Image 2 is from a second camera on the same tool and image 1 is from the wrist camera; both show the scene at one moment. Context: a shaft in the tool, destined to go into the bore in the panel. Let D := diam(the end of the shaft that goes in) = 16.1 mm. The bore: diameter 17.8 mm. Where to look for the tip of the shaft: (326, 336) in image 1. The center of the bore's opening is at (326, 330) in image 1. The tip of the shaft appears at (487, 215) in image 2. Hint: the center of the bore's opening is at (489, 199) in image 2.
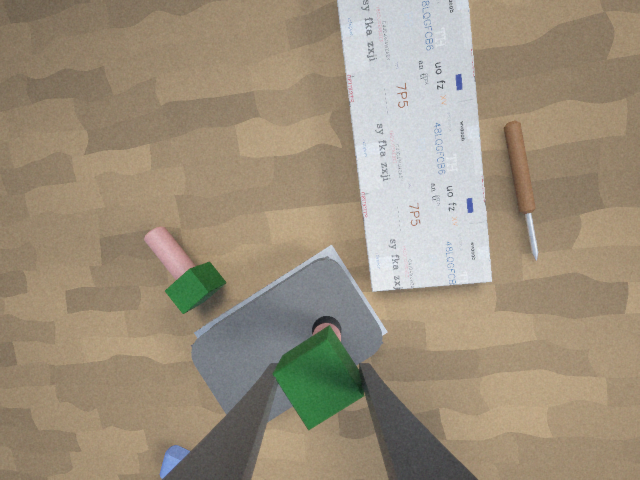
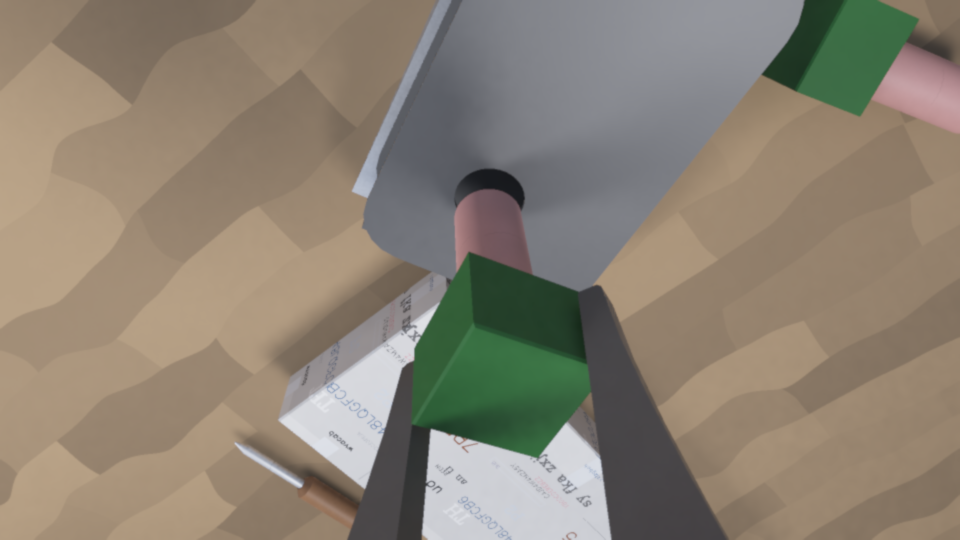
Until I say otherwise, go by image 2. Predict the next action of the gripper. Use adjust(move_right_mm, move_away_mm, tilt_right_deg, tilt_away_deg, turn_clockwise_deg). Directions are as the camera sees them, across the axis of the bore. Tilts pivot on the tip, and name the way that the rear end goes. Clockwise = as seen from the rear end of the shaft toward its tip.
adjust(0.4, 0.7, -4, 2, 0)
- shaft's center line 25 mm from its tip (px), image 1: (323, 352)
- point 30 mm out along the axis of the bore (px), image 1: (328, 348)
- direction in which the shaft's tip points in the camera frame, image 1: [0.08, 0.00, 1.00]
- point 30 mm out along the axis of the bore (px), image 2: (488, 273)
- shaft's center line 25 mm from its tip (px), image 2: (494, 277)
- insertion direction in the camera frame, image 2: [0.02, -0.62, 0.79]
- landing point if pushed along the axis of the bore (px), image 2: (488, 196)
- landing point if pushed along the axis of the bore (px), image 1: (326, 331)

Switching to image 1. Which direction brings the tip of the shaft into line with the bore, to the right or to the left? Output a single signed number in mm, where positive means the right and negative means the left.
0.1
